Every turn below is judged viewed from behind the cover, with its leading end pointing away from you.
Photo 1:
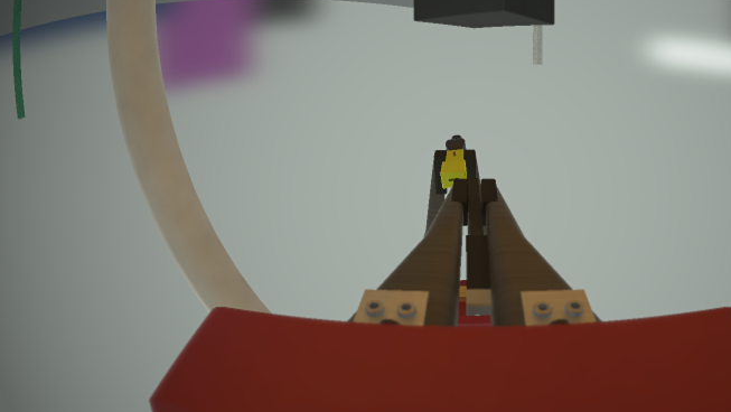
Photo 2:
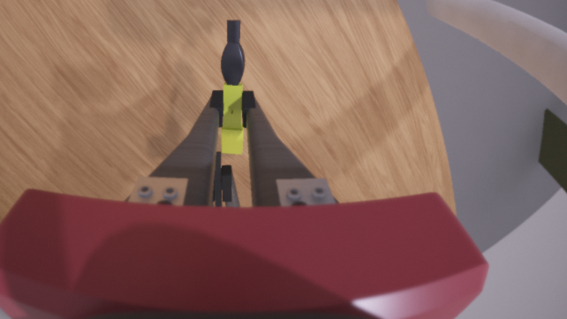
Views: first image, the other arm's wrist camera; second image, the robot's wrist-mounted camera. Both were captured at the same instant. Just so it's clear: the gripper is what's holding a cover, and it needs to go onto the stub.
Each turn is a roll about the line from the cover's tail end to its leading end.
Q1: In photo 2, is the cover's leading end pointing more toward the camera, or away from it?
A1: away

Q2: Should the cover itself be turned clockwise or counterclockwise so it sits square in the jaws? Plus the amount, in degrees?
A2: 6.1° counterclockwise
